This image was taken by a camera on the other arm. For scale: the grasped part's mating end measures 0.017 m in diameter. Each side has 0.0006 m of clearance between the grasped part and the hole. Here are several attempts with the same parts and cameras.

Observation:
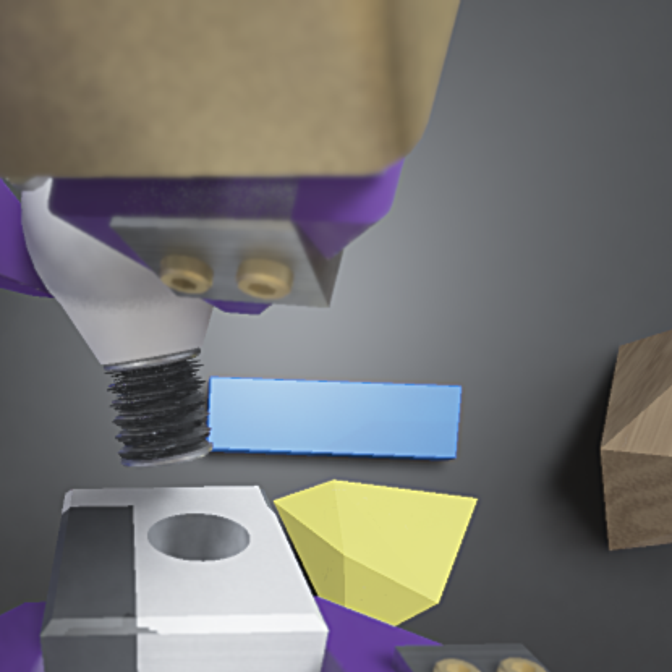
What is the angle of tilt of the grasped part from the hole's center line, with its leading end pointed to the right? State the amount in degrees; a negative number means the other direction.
+10
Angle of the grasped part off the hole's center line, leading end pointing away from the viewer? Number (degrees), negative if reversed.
-10
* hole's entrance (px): [198, 535]
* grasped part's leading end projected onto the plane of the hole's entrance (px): [165, 519]

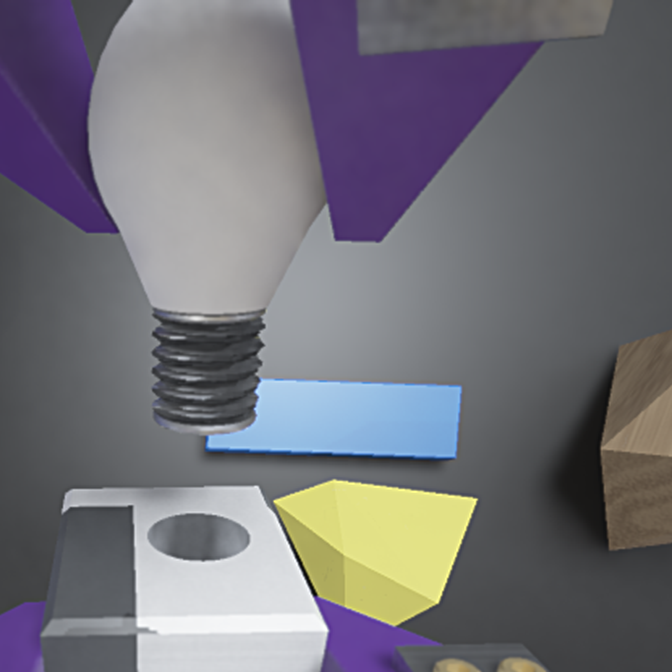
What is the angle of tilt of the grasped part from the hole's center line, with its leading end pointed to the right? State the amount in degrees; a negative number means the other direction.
0
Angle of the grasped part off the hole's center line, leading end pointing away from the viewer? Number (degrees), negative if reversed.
0
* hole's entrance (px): [198, 535]
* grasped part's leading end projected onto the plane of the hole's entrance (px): [198, 535]

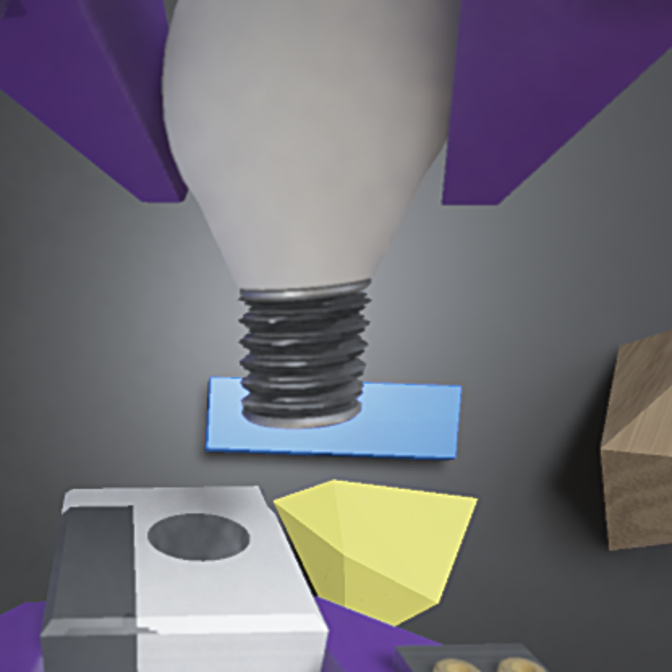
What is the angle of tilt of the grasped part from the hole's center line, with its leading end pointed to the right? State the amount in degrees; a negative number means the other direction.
+5
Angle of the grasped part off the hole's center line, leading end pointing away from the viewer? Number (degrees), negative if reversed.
-2
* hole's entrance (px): [198, 535]
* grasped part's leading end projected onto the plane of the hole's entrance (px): [280, 568]

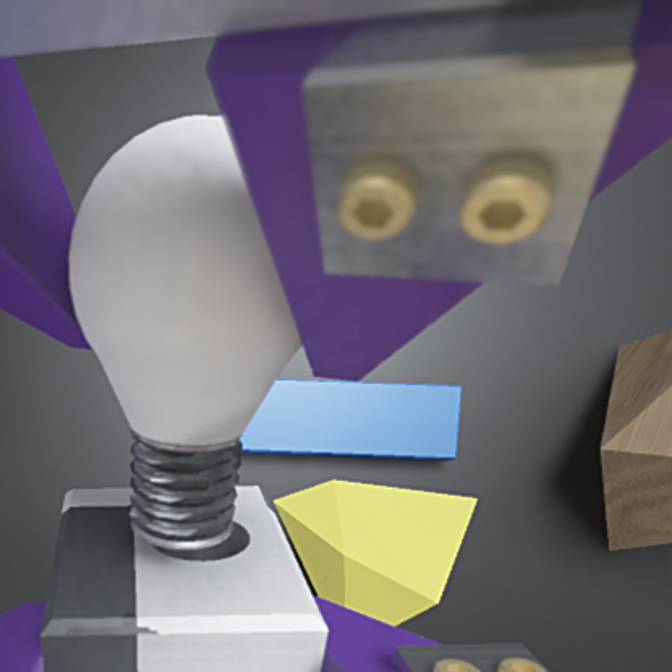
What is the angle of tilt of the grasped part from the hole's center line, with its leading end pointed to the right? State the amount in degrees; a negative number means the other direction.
-2
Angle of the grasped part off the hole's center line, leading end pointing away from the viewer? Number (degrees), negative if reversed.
+1
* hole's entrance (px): [198, 535]
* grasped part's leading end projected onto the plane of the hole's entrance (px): [180, 557]

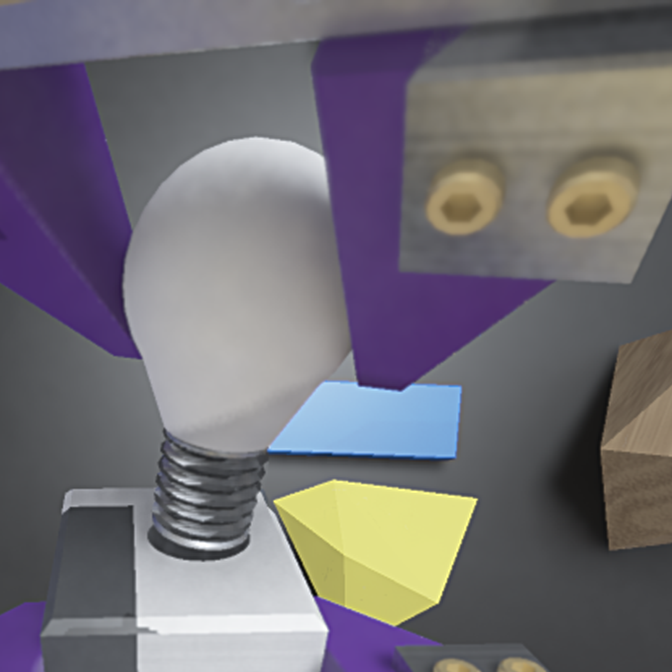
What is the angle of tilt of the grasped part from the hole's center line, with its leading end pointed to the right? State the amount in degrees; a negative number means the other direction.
-7
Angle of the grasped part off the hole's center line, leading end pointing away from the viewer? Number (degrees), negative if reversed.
+2
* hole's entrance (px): [198, 535]
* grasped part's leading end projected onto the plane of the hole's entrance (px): [198, 547]
